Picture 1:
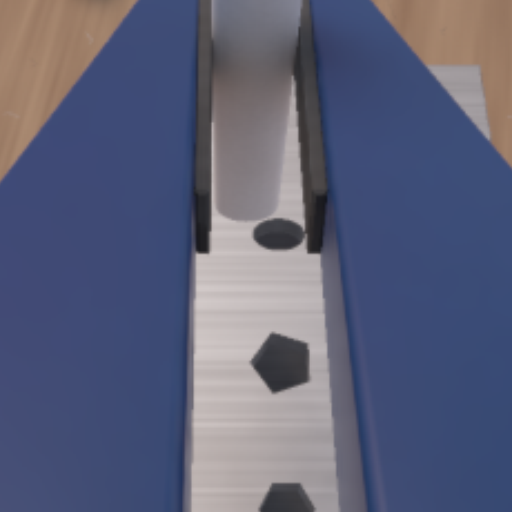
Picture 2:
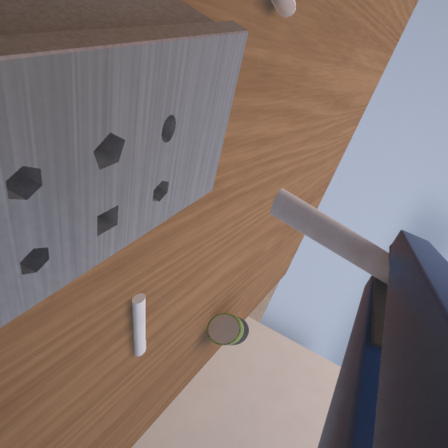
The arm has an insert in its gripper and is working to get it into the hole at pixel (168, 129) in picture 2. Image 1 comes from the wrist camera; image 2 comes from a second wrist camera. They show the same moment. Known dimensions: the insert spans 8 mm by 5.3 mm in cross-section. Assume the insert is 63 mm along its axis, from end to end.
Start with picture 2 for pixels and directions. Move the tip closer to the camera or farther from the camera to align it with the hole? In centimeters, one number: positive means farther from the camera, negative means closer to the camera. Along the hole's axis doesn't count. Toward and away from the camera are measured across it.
1.4
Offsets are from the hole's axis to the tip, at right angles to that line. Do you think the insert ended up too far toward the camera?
Yes
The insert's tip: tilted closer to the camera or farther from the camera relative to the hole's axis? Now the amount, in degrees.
farther, 1°
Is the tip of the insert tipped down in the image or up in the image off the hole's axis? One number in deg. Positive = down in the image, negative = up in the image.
-1
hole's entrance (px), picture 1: x=278, y=234
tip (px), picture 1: x=246, y=202
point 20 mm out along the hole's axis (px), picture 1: x=284, y=177
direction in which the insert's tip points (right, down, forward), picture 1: [0.00, 0.51, 0.86]
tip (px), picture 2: x=276, y=201
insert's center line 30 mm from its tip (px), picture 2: x=378, y=262
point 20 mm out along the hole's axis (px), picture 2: x=233, y=167
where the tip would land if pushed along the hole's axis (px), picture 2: x=136, y=119
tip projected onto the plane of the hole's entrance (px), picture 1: x=241, y=310
